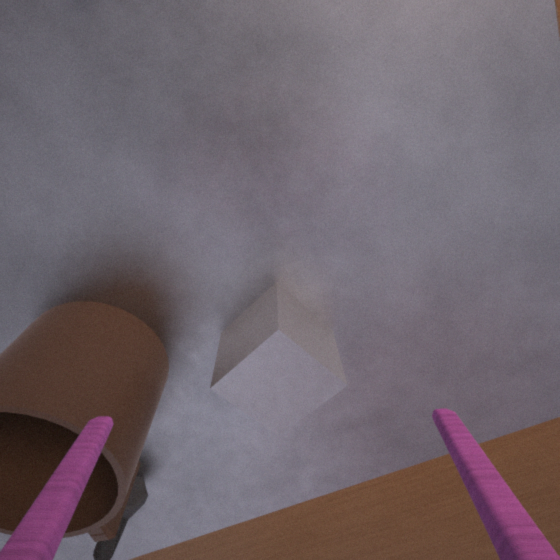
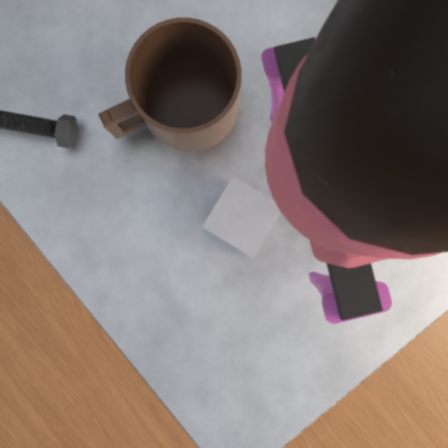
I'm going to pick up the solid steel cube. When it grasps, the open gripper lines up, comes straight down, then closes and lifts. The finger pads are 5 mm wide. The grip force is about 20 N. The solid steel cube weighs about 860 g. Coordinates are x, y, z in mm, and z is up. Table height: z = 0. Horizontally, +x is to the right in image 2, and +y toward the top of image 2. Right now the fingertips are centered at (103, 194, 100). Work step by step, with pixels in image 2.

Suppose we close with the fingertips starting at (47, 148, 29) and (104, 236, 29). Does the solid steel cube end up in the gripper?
Open fingertips: (214, 260) and (283, 154)
Their height above the table: 29 mm
Way in: clear.
The fingers overlap it by 19 mm from their tips.
Width at the pads: 47 mm
Once gripped, the pads press on it head-on.
Weight: about 860 g
Center of mass: (242, 218), 2 mm horizontally from the middle of where it's gripped
The pads can hold that.
Answer: Yes.
